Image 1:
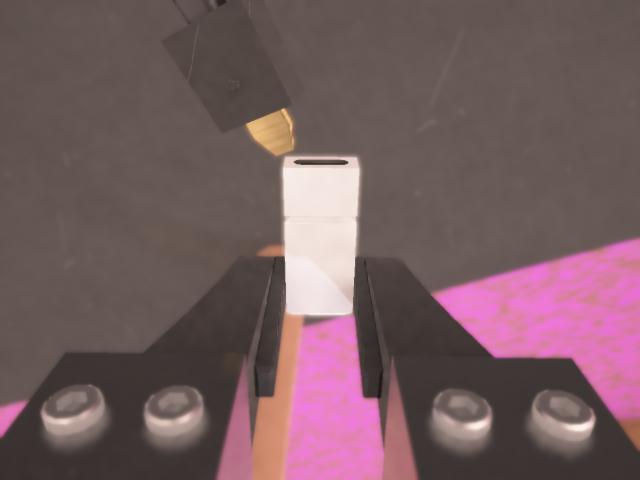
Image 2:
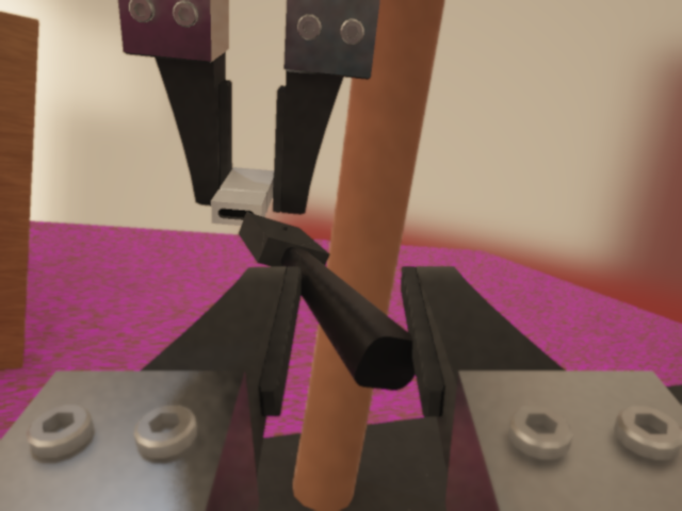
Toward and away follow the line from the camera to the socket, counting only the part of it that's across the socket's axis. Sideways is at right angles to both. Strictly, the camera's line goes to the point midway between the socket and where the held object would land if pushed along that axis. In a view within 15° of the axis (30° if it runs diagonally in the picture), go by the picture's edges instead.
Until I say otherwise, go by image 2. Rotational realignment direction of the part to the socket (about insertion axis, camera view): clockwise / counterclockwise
counterclockwise

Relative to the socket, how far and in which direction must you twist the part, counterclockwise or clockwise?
Twist it 22° counterclockwise.

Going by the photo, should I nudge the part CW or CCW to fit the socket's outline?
Nudge it 22° CCW.

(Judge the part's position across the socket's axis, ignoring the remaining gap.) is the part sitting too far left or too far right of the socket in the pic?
too far right

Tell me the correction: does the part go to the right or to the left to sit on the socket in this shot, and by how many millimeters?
To the left, 4.5 millimeters

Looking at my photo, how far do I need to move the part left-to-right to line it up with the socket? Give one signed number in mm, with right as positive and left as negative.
-4.5 mm

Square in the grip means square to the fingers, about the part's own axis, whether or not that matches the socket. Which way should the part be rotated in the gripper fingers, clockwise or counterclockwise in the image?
Counterclockwise

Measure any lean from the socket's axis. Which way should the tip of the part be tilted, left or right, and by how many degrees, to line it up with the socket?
Right, 24 degrees

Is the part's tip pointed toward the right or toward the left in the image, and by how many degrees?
Toward the left, 24°
